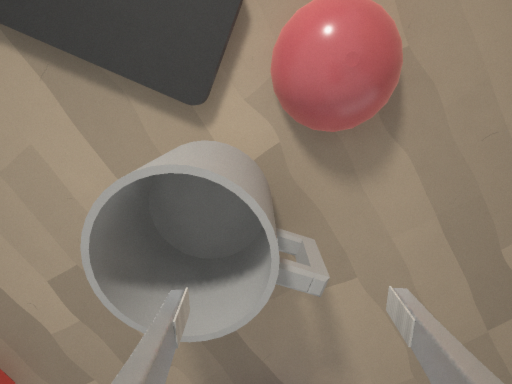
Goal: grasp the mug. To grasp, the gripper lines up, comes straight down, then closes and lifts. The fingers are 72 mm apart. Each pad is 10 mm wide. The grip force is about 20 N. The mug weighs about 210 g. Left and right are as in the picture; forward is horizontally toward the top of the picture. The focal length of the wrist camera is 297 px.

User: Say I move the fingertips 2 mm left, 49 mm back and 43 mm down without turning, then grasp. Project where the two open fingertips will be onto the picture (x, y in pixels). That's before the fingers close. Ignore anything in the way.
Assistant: (208, 325) and (339, 325)

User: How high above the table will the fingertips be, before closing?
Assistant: 53 mm

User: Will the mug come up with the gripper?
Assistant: No.

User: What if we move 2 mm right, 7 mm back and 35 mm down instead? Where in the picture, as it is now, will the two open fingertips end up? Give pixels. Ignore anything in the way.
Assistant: (210, 265) and (359, 263)

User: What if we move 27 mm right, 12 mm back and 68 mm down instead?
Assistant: (261, 245) and (383, 244)

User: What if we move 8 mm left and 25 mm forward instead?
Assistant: (162, 235) and (374, 233)

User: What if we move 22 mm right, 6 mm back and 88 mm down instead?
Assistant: (254, 221) and (364, 220)
